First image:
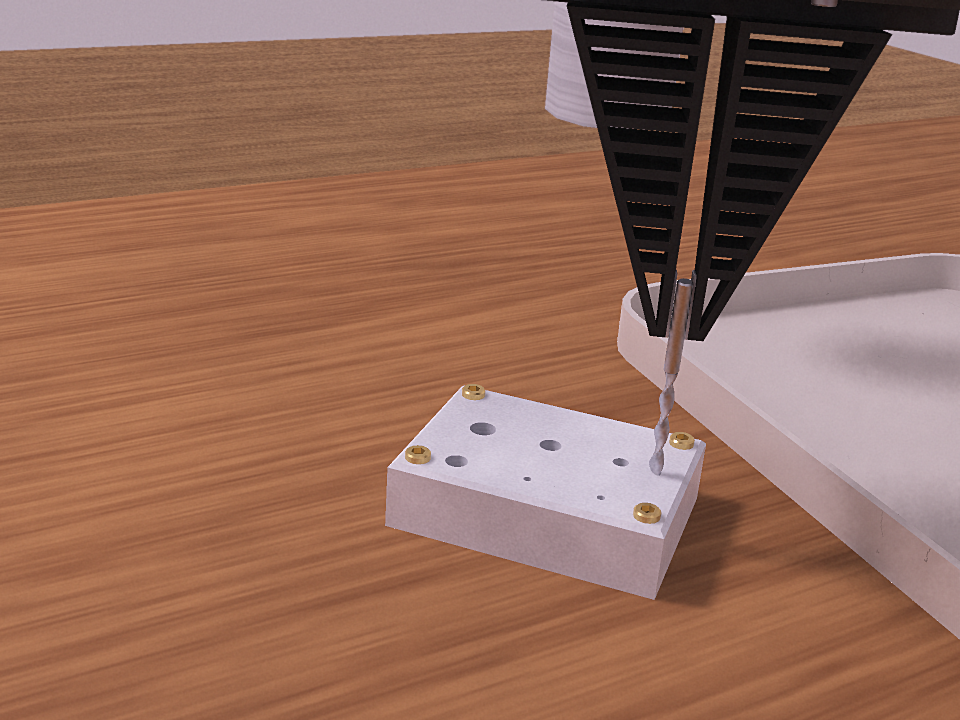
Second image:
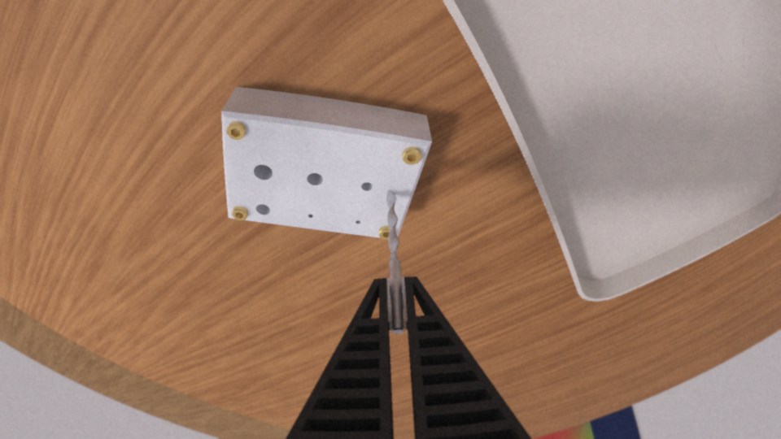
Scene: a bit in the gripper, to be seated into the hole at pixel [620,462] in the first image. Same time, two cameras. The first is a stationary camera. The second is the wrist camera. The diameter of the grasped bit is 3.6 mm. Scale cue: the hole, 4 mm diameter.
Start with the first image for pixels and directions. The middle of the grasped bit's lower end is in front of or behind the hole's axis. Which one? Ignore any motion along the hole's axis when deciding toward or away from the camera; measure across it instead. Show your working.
The first image: leading end at [655, 471], hole at [620, 462]
The second image: leading end at [391, 192], hole at [366, 186]
Let g be the gap along the axis, d the offset away from the first image's camera, and s the offset to the right in the first image
s ≈ 8.5 mm
In the first image it looks -1.0 mm out along the axis: 0.87 g + 0.49 d - 0.01 s = -1.0
In the second image it looks 2.0 mm out along the axis: 0.66 g - 0.75 d = 2.0
Solving: g = 0.3 mm, d = -2.4 mm
Final answer: in front
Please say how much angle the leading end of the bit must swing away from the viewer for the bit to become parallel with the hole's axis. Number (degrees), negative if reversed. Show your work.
If it were straight, the bit would be seen about 60° from end-on
It's seen about 55° from end-on
Its back end leans 60 - 55 = 5° toward the viewer, so its leading end points away from the viewer
Final answer: -5
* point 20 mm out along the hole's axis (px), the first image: [630, 390]
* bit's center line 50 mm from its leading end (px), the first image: [684, 288]
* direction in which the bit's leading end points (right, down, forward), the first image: [-0.06, 0.86, 0.51]
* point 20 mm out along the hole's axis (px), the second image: [366, 229]
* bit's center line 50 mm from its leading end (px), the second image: [398, 325]
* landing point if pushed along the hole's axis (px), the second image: [391, 192]
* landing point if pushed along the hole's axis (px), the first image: [654, 472]
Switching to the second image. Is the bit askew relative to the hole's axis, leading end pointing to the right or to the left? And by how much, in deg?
0°
